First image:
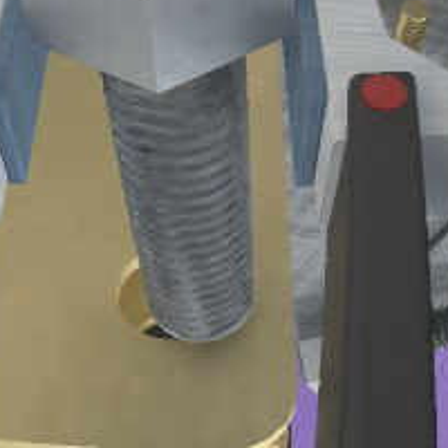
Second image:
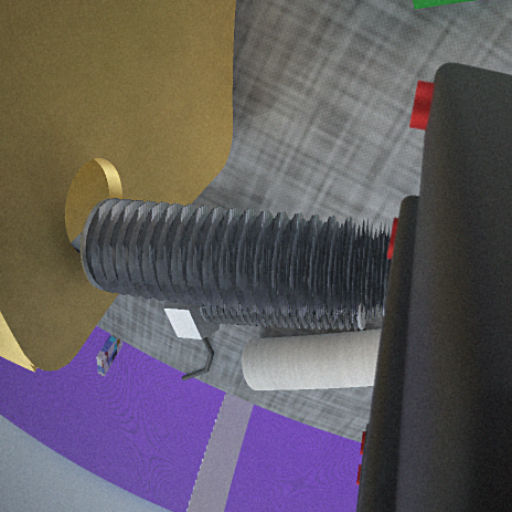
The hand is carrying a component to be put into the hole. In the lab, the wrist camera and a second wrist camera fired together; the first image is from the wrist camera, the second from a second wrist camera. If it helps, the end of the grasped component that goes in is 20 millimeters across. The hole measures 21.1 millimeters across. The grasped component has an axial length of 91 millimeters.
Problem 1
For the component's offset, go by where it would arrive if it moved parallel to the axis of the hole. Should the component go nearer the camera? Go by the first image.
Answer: No

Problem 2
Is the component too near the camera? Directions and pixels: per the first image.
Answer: Yes

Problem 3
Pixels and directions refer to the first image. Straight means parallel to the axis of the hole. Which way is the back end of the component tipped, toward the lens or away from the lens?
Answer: Away from the lens

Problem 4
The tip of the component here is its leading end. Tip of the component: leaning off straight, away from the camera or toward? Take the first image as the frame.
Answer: Toward

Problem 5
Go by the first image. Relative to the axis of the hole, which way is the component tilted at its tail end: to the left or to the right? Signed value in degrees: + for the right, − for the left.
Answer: -2

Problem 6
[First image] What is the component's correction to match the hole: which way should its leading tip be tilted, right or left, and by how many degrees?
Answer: Left, 2 degrees

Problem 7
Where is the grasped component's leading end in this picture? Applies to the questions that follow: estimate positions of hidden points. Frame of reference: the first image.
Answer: (201, 299)

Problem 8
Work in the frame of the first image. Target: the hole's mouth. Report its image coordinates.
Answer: (170, 291)

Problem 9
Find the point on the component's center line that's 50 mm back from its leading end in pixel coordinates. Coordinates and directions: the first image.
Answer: (180, 125)

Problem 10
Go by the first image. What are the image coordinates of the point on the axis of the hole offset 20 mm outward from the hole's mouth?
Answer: (164, 238)

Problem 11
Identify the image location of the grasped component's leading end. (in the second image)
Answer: (105, 244)

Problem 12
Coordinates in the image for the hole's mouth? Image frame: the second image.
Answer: (95, 208)

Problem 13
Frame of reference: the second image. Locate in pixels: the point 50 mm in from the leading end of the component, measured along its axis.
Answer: (328, 267)

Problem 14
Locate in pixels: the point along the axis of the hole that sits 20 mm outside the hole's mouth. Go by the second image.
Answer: (168, 220)

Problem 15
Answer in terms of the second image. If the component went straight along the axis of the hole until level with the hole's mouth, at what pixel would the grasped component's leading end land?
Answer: (92, 241)

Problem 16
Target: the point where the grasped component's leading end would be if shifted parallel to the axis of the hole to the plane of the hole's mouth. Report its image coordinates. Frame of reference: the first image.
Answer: (201, 308)
